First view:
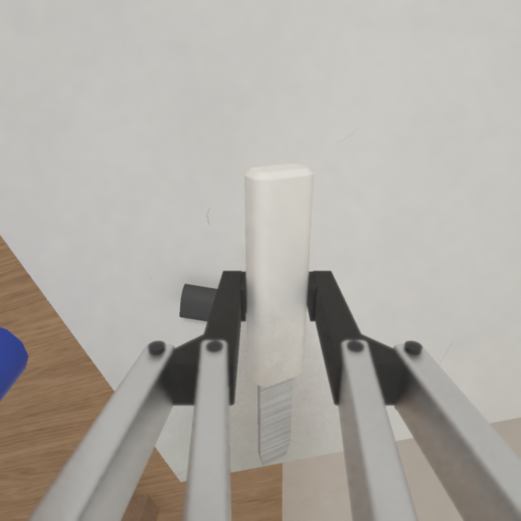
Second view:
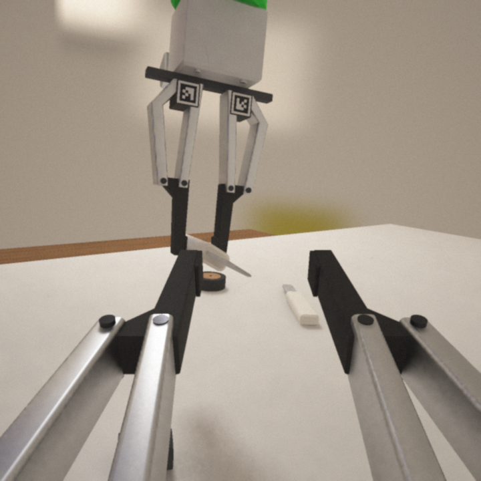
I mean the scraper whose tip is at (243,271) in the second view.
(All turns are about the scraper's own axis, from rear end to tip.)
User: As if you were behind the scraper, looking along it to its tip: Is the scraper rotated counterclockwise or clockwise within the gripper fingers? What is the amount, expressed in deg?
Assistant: Counterclockwise, 28 deg
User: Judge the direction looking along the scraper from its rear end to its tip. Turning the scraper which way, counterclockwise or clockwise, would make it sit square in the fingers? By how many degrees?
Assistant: Clockwise, 28 deg
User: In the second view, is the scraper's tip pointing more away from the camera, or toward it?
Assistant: Toward
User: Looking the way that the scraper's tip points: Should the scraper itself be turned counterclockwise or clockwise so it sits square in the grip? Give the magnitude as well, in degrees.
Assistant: Clockwise, 28 deg
